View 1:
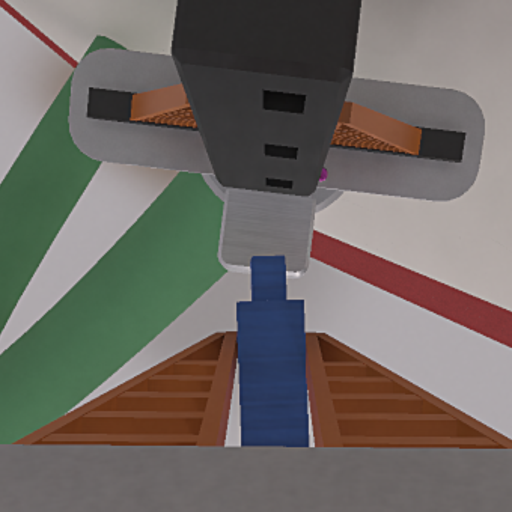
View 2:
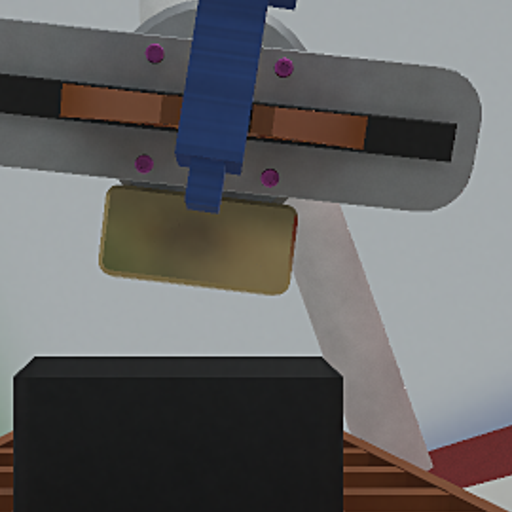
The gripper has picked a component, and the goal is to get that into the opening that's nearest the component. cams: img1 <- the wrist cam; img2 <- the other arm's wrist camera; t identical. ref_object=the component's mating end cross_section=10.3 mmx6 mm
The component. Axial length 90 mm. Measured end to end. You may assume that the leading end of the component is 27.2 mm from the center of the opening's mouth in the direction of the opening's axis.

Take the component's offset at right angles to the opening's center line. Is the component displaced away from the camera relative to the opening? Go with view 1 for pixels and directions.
Yes
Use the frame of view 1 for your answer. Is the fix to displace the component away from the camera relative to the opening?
No
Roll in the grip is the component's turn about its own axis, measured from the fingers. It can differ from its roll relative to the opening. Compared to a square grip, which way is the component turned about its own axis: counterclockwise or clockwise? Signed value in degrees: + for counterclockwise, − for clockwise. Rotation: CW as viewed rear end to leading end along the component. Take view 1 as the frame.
-2
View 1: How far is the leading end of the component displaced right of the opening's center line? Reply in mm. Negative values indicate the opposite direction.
0.4
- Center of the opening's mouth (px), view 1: x=283, y=102
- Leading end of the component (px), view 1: x=267, y=257
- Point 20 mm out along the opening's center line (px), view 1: x=270, y=214
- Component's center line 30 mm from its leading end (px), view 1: x=273, y=423
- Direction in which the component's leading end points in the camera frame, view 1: [-0.04, -1.00, 0.01]
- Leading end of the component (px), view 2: x=202, y=208
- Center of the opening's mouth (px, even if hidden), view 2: x=199, y=361
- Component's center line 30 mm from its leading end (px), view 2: x=228, y=39
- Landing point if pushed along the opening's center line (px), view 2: x=202, y=361
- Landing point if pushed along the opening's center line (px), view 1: x=284, y=109
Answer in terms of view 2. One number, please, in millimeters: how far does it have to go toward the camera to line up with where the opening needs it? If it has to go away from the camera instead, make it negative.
-4.5 mm
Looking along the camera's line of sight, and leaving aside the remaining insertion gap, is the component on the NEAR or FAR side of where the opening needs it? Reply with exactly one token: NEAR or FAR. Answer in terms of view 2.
NEAR
